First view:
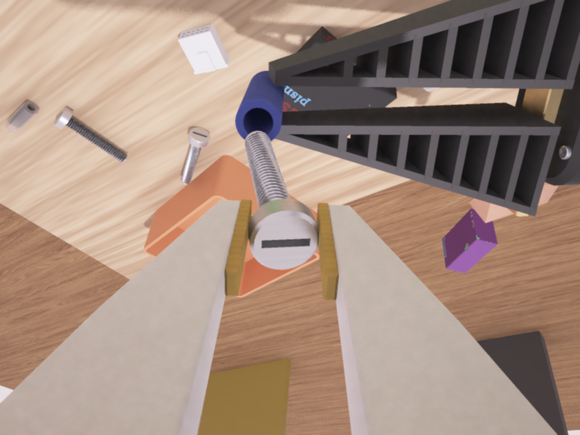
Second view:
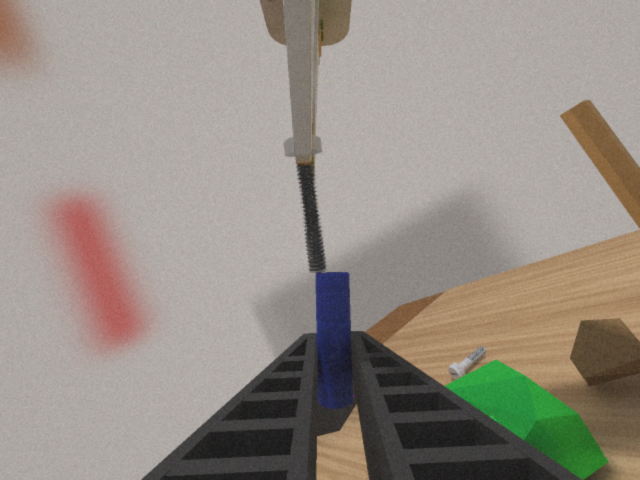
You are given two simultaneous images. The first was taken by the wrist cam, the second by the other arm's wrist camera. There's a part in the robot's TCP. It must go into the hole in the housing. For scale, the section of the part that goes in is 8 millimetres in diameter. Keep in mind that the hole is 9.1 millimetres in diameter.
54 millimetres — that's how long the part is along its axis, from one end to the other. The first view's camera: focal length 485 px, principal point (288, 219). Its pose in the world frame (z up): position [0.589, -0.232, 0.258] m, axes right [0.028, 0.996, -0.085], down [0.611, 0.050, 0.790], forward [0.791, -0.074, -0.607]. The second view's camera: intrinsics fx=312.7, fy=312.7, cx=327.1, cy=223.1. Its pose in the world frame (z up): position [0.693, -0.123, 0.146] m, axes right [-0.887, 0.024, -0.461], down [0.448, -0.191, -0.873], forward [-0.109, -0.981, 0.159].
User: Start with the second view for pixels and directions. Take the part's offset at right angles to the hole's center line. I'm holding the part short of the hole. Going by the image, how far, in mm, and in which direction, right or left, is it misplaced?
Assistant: 5.8 mm, left
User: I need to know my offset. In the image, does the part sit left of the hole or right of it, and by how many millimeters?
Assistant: Left of it, 5.8 mm
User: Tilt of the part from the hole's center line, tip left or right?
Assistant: right
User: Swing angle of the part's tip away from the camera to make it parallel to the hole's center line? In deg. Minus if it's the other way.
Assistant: -10.4
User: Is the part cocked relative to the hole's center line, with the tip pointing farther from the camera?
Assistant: yes
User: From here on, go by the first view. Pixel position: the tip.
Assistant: (257, 142)
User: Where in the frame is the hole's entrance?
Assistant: (258, 122)
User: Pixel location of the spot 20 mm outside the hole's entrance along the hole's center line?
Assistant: (253, 143)
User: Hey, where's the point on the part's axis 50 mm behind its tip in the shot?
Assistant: (283, 233)
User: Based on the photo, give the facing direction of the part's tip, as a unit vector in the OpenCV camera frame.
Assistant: [-0.17, -0.53, 0.83]
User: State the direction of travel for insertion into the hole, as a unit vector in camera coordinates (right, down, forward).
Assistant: [0.01, -0.45, 0.90]
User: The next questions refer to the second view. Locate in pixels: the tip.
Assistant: (318, 270)
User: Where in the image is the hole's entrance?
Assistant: (332, 272)
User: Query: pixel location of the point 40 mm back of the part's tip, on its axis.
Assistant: (306, 173)
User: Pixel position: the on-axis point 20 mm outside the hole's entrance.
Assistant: (331, 224)
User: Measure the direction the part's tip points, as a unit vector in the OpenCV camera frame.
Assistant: [0.12, 0.99, 0.07]
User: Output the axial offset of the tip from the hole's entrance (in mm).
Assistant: 0.9 mm
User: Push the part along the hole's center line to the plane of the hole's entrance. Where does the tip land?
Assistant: (318, 273)
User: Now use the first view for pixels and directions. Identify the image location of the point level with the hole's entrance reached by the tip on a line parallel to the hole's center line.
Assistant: (257, 141)
